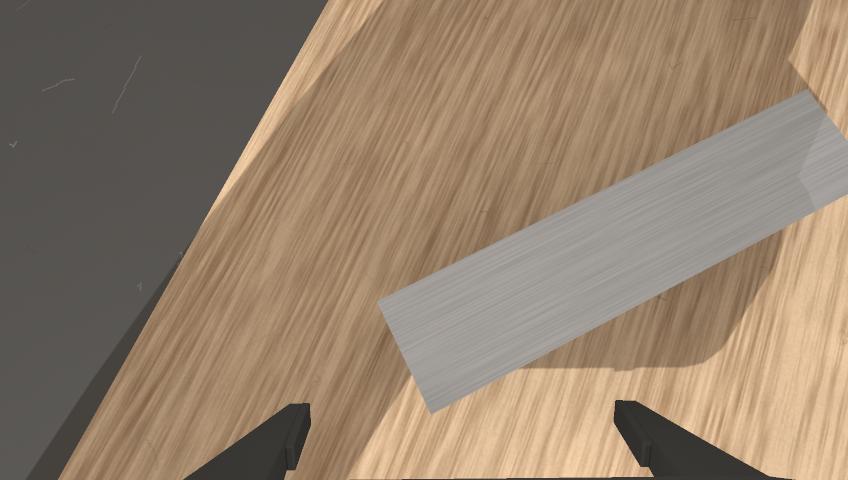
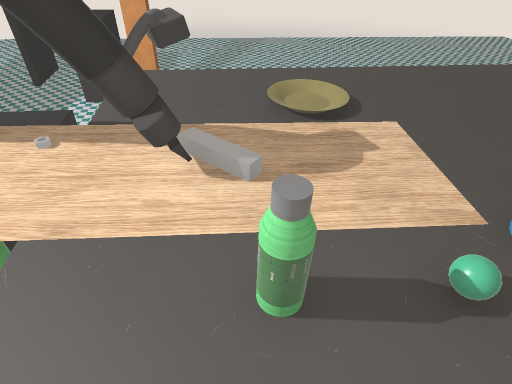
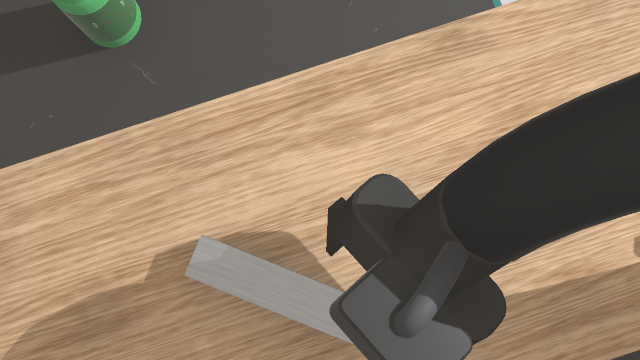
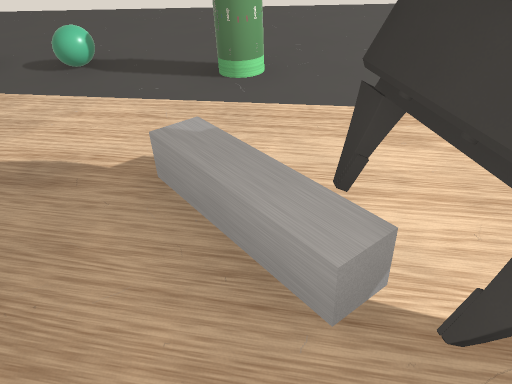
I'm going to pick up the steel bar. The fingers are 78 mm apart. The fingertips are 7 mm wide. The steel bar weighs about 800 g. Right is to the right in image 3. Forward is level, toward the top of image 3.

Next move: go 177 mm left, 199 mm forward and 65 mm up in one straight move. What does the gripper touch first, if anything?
The steel bar
